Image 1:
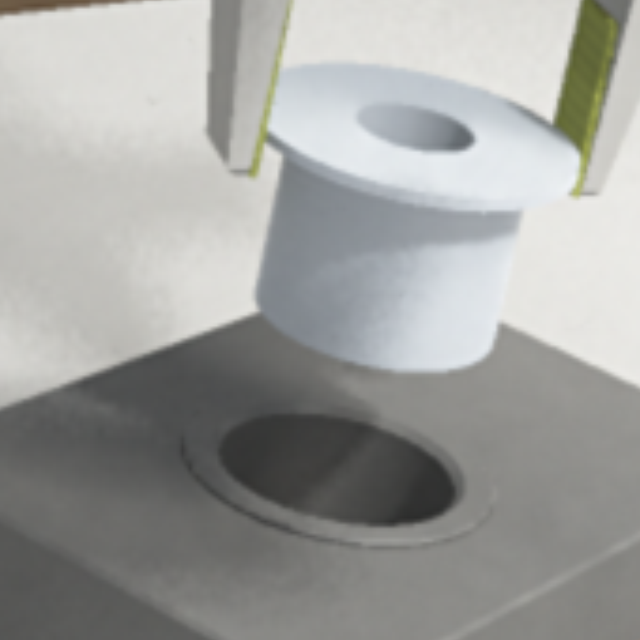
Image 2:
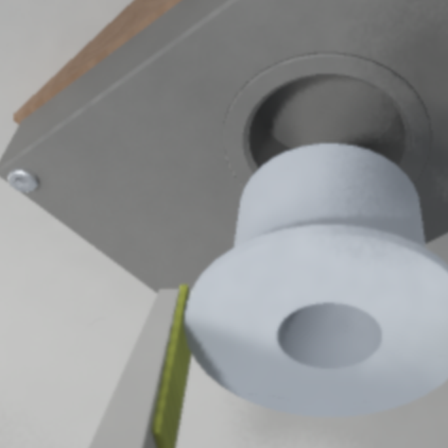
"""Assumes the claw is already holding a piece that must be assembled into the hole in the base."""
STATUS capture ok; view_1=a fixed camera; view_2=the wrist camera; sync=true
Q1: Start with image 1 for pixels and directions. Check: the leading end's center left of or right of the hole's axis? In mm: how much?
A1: 0 mm
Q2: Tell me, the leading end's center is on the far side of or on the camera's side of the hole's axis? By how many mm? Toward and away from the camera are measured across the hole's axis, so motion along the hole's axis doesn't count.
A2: Camera's side, 2 mm
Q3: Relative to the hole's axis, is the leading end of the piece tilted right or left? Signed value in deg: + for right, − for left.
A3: 0
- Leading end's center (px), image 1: (374, 314)
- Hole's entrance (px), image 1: (339, 462)
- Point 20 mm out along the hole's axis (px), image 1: (364, 346)
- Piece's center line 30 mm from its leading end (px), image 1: (414, 133)
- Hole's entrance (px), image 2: (327, 146)
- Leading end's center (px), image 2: (329, 215)
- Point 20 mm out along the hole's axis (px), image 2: (327, 202)
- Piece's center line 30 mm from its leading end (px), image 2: (329, 332)
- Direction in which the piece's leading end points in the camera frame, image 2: [0.01, -0.64, 0.77]
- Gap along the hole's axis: 27 mm
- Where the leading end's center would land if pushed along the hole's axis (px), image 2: (329, 137)
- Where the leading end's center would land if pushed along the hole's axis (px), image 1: (340, 469)
